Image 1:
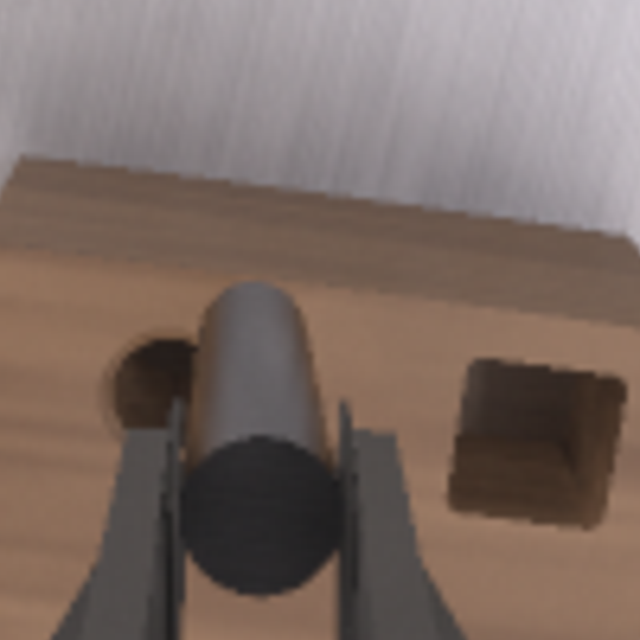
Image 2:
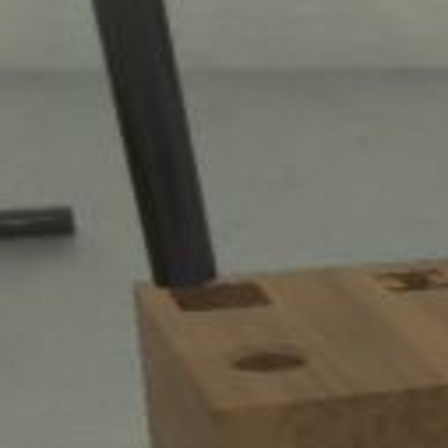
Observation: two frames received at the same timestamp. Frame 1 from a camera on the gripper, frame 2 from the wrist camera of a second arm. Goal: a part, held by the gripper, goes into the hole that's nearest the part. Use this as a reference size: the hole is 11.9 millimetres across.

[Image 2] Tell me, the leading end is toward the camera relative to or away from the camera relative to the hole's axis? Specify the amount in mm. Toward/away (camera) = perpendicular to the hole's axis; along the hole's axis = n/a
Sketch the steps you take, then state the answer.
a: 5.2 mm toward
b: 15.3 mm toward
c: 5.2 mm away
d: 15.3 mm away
Image 2: leading end at [186, 279], hole at [268, 357]
Image 1: leading end at [253, 334], hole at [169, 397]
Let g be the gap along the axis, d the offset away from image 2's camera, and s the offset to the right in image 2
s ≈ -11.8 mm
In image 2 it looks 12.9 mm out along the axis: 0.95 g + 0.31 d + 0.01 s = 12.9
In image 1 it looks 7.2 mm across the axis (right is positive): 0.98 d - 0.18 s = 7.2
Solving: g = 12.0 mm, d = 5.2 mm
=> c

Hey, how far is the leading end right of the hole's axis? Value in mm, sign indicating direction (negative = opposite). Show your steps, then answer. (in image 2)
Leading end at [186, 279], hole at [268, 357]
Gap along the axis ≈ 12.0 mm
Pushed straight in, it lands at [192, 351]
Its miss has a component of 74.5 px left
Scale that way ≈ 6.32 px/mm
Offset = 74.5 / 6.32 = 11.8 mm
=> -11.8

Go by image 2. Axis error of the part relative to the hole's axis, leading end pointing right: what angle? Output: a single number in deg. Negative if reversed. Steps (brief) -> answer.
Leading end at [186, 279]
30 mm back along its center line: [145, 84]
If it were straight, that would be at [167, 82]
The difference has a component of 21.8 px left
At about 6.99 px/mm, that's 21.8 / 6.99 = 3.1 mm
Its back end leans asin(3.1 / 30) = 6° that way, so its leading end points right
=> 6

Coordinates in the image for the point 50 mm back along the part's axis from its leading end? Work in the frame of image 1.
[257, 431]

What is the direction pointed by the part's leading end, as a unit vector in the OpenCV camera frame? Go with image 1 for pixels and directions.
[0.01, -0.22, 0.98]

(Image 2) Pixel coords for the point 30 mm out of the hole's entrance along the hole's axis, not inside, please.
[255, 170]

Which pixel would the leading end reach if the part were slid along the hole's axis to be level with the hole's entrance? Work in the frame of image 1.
[253, 305]

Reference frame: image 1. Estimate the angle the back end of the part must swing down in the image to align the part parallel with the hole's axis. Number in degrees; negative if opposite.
6

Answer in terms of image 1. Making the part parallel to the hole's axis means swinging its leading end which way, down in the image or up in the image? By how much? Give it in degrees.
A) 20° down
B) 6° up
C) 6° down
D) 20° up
B
